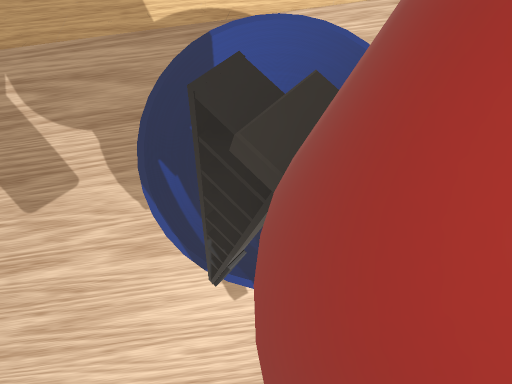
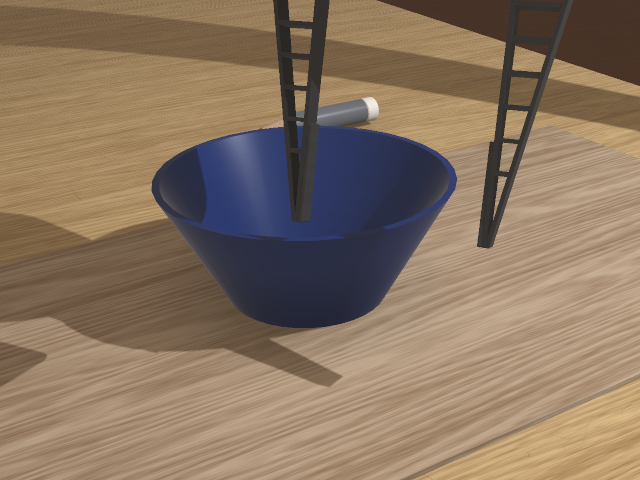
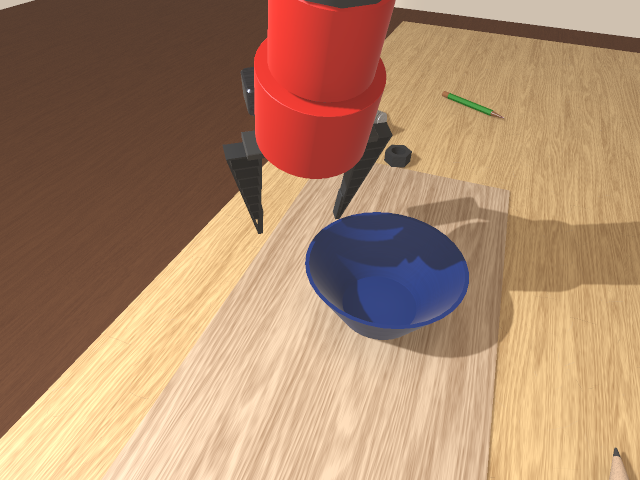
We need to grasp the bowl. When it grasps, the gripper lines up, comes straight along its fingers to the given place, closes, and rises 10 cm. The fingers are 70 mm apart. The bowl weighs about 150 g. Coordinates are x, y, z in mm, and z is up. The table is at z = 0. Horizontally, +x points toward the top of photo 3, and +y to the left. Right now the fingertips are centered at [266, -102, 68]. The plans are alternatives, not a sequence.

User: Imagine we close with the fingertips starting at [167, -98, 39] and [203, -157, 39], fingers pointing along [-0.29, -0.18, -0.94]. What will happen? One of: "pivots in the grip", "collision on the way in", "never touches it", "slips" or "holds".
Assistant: pivots in the grip

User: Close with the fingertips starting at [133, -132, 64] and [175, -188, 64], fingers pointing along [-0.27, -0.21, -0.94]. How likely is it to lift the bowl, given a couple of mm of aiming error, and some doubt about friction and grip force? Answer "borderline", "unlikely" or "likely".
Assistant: unlikely

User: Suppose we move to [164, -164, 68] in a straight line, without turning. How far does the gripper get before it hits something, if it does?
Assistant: All the way

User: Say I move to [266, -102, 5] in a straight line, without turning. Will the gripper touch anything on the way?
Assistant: Yes.

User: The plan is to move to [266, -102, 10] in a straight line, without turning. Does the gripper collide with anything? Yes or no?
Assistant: Yes

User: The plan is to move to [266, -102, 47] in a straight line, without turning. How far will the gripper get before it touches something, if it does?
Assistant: About 7 mm
